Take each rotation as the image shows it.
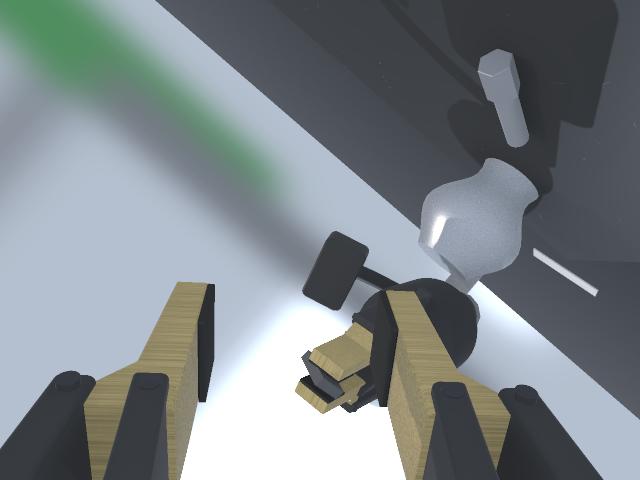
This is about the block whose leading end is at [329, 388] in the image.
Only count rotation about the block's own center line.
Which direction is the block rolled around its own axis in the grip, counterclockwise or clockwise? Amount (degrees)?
25.5 deg clockwise
